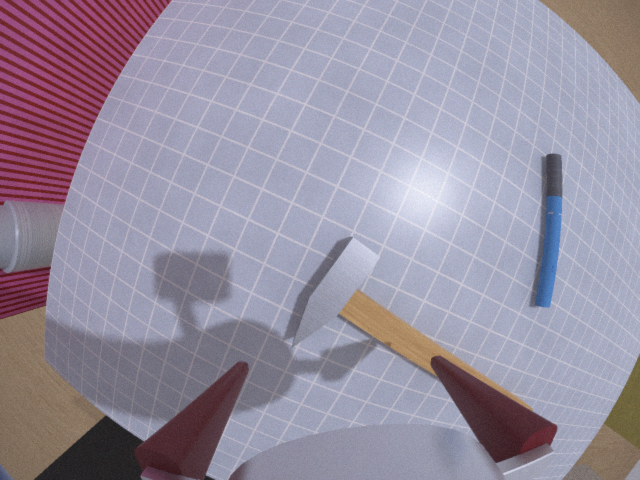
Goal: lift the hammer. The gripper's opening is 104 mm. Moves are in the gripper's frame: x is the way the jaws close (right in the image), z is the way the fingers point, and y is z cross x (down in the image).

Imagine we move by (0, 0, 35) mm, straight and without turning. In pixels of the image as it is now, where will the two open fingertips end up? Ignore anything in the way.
(261, 343) and (412, 339)

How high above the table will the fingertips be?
29 mm

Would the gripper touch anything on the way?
No
